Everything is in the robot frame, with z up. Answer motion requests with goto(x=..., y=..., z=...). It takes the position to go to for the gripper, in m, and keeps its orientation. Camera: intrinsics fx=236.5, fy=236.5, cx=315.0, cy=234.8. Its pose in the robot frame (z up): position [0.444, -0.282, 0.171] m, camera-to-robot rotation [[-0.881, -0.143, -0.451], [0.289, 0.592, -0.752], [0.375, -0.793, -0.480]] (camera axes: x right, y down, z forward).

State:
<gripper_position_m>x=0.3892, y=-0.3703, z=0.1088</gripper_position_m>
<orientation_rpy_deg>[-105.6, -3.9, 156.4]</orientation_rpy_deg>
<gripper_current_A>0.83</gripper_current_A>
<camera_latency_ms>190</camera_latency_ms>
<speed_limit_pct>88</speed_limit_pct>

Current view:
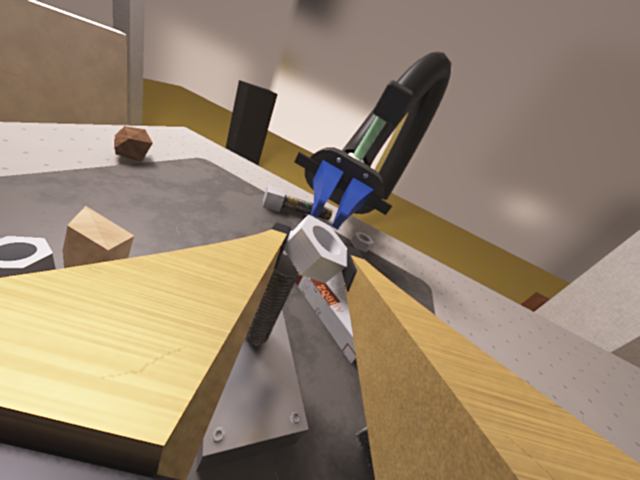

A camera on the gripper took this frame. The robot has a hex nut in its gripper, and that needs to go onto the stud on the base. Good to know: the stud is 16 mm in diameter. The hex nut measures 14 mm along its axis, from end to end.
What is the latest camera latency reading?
190 ms
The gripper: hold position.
goto(x=0.3892, y=-0.3703, z=0.1088)
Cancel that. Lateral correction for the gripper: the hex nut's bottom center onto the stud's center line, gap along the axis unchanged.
goto(x=0.3967, y=-0.3733, z=0.1088)
